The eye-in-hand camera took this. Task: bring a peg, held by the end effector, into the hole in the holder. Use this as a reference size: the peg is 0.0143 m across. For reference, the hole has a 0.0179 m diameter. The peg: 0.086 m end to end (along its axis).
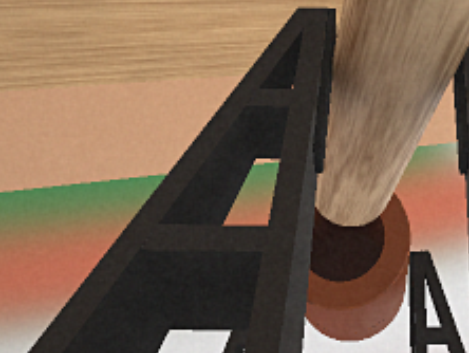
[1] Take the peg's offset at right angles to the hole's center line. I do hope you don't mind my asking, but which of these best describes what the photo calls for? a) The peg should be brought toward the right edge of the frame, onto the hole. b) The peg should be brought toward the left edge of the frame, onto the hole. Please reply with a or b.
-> b
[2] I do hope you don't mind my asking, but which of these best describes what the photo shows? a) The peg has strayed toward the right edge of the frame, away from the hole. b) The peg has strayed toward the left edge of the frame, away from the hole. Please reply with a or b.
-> a
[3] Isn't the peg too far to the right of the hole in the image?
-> Yes
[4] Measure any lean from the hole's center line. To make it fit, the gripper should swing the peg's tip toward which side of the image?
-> Right
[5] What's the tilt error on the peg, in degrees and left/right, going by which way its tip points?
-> 8° left
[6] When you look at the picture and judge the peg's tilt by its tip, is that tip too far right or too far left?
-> The tip is too far left.
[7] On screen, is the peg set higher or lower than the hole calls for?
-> higher
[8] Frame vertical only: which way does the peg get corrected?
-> Toward the bottom
